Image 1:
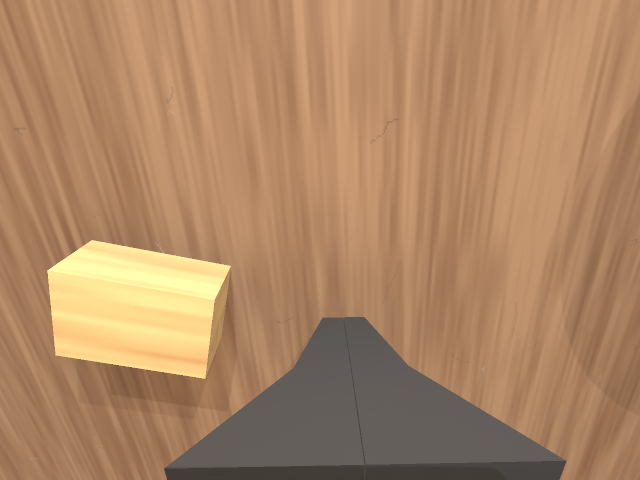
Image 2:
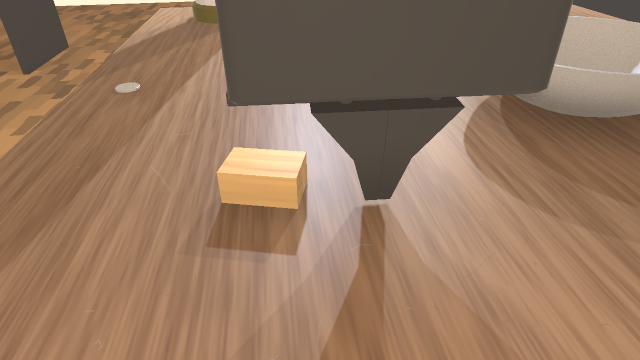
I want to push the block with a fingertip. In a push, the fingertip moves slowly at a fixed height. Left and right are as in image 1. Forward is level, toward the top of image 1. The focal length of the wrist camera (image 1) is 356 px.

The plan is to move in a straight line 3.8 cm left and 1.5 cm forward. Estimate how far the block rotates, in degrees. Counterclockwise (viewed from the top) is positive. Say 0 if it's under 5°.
13

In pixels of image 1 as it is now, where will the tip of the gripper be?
[205, 292]

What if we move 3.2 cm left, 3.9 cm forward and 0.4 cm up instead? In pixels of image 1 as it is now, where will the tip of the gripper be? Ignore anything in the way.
[211, 211]

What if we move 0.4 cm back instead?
[342, 347]

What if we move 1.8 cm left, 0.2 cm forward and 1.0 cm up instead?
[277, 355]
